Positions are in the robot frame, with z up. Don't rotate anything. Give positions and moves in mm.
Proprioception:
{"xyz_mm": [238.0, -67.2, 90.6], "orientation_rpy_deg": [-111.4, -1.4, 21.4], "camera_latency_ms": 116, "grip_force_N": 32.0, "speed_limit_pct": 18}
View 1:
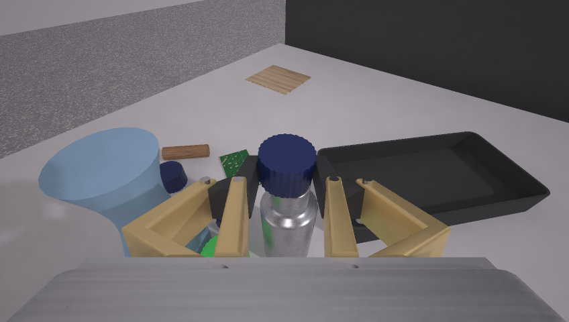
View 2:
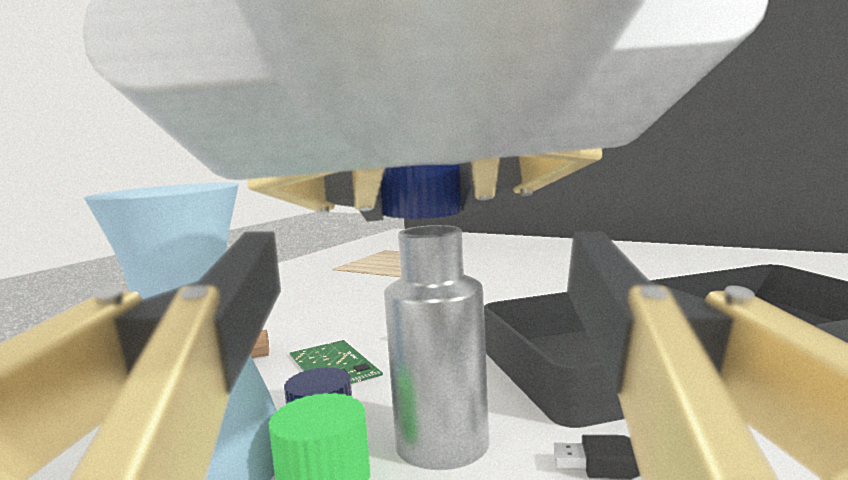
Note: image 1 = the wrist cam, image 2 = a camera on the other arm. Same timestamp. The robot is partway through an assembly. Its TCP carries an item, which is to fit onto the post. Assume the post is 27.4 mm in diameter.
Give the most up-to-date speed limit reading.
18%
